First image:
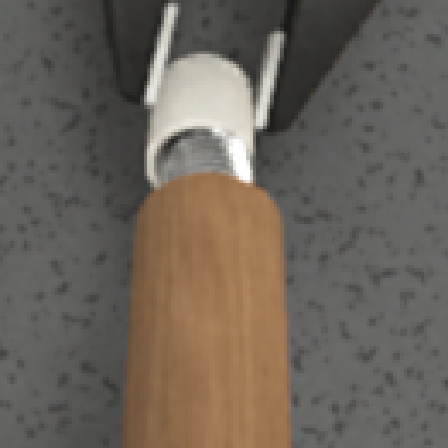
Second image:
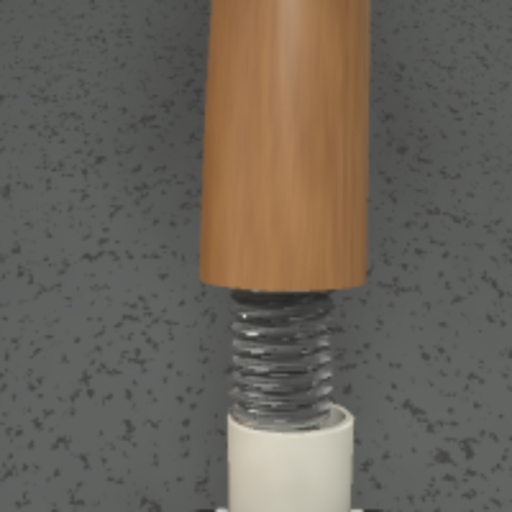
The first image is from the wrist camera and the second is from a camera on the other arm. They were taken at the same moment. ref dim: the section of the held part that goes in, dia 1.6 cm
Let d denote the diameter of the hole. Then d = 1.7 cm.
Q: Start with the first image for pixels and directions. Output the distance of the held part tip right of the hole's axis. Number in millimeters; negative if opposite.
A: 1.9
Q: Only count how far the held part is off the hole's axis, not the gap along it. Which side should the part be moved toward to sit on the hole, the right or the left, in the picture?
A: left
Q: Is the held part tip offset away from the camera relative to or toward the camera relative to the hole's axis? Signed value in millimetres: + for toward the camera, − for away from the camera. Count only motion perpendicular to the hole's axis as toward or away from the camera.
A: 0.9
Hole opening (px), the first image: [200, 166]
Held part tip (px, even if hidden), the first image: [210, 163]
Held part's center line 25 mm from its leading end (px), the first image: [208, 247]
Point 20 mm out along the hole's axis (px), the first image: [197, 234]
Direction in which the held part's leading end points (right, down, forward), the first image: [-0.03, -0.72, 0.69]
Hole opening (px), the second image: [290, 414]
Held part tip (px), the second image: [280, 414]
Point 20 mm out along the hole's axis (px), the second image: [292, 286]
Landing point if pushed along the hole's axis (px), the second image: [280, 416]
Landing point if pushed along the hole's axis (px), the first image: [210, 162]
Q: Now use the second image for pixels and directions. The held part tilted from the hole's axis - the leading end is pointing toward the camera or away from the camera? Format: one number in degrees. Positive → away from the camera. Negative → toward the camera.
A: 1
